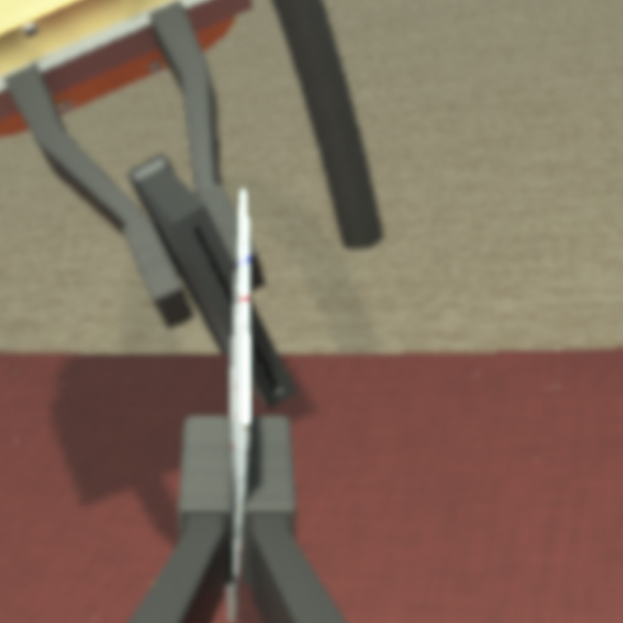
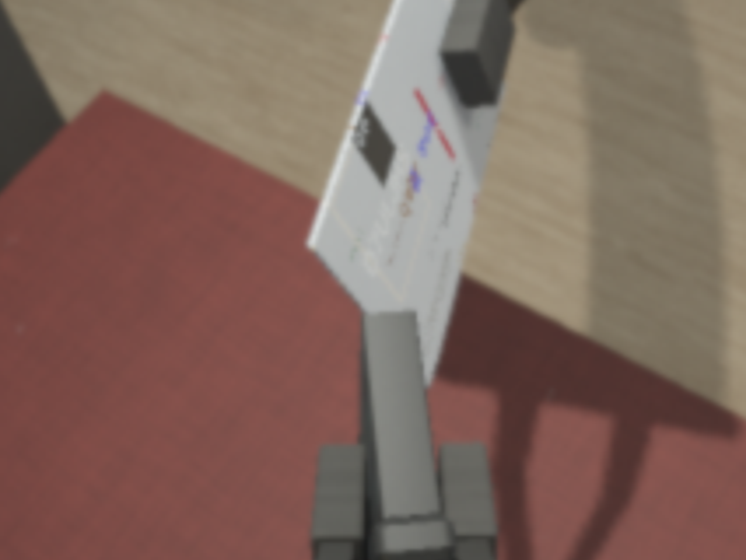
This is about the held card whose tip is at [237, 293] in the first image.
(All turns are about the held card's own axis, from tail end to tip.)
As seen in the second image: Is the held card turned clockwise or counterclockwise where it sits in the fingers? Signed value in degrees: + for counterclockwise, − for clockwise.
3
